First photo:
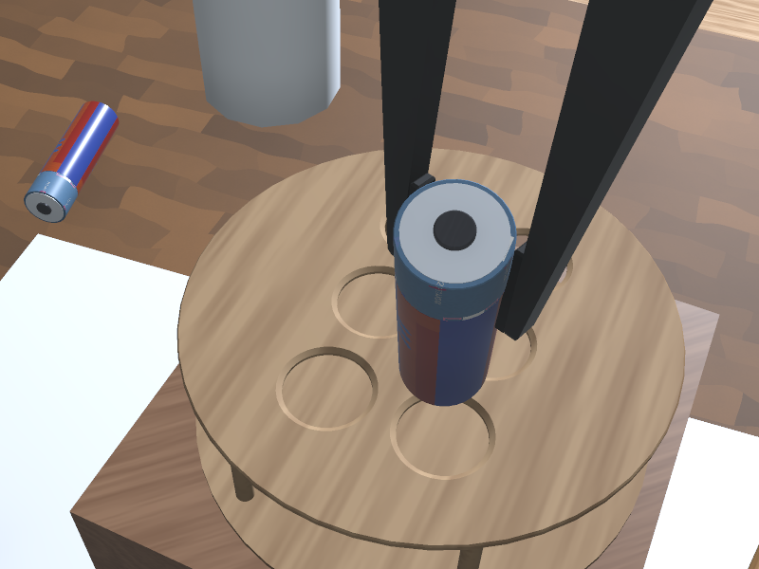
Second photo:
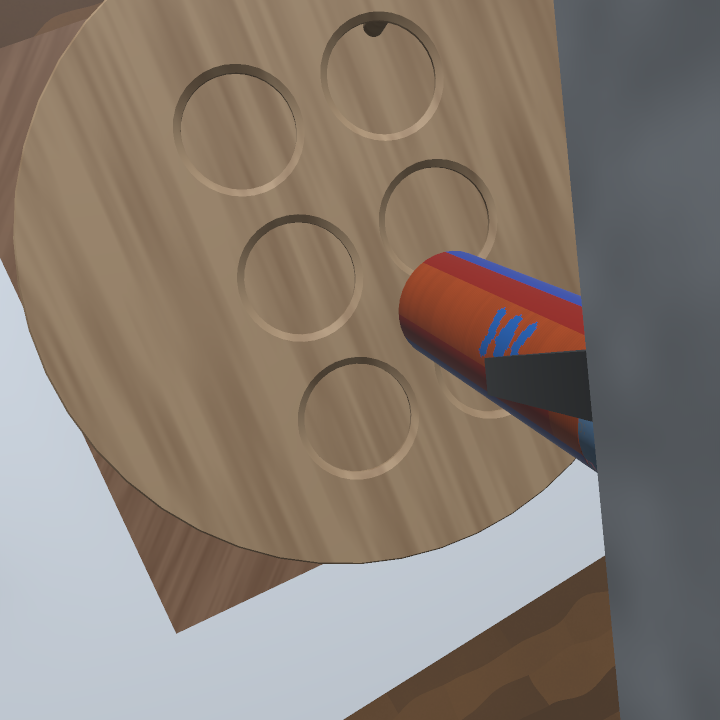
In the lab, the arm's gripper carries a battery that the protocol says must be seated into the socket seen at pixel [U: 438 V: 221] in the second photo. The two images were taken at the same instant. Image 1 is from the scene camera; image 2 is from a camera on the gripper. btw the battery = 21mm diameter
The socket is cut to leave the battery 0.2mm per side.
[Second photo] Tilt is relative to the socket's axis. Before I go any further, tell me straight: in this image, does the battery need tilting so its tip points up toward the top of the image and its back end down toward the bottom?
No

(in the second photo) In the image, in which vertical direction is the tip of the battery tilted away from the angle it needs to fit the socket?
Up

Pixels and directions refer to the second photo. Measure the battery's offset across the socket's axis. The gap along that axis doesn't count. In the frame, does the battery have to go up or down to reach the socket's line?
It has to go up in the frame.

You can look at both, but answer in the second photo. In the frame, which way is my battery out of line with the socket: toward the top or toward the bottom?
bottom

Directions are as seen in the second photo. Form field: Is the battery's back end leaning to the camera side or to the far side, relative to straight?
The back end leans 8° to the far side.

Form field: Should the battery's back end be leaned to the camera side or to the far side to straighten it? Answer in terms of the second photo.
The back end should be leaned 8° to the camera side.

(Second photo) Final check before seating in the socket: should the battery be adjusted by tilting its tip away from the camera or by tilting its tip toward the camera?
It should be adjusted by tilting its tip 8° away from the camera.
